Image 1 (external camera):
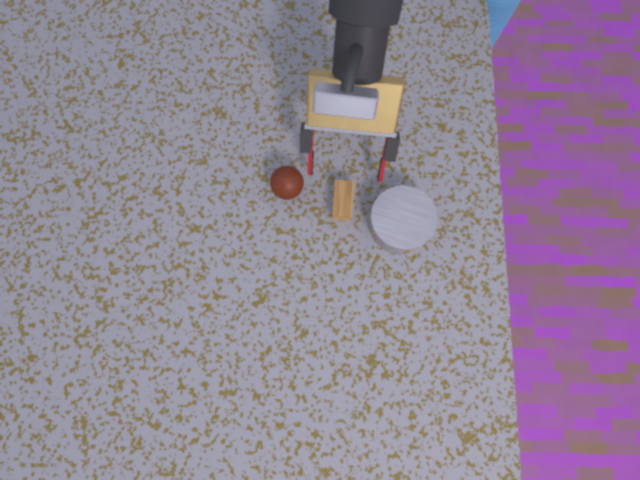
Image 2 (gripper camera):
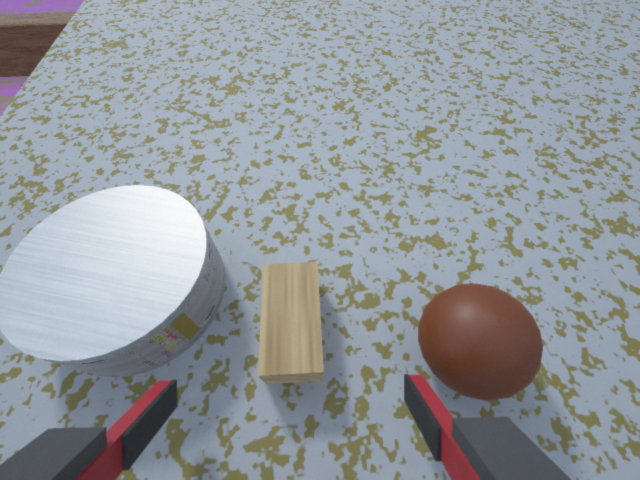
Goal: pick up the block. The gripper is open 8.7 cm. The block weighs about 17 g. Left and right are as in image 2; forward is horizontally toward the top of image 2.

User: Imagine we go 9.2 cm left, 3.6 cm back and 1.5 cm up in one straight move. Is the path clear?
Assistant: Yes
